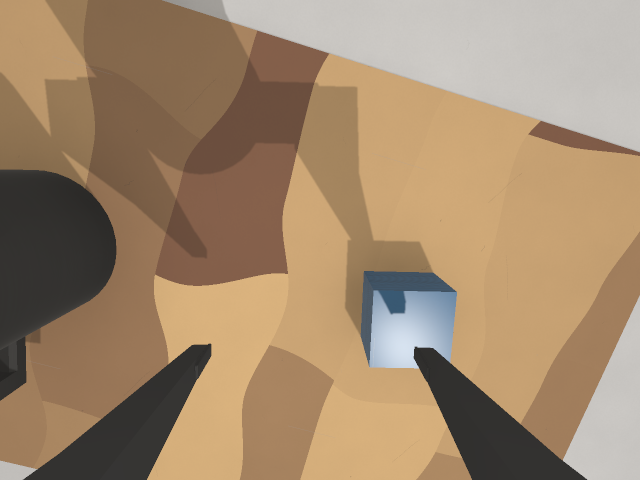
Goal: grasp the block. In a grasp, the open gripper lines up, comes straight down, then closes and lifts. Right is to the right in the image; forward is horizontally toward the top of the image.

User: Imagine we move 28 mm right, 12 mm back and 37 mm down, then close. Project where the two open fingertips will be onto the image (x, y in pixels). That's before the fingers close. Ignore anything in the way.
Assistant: [292, 336] and [449, 338]

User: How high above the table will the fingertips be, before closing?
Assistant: 14 mm

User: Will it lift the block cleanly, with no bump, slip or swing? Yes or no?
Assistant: Yes

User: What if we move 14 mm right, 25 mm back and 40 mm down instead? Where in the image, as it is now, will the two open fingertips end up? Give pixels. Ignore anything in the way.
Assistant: [265, 357] and [418, 359]

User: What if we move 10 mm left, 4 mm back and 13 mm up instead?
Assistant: [173, 378] and [394, 380]

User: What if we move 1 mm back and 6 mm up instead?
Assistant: [206, 360] and [418, 362]
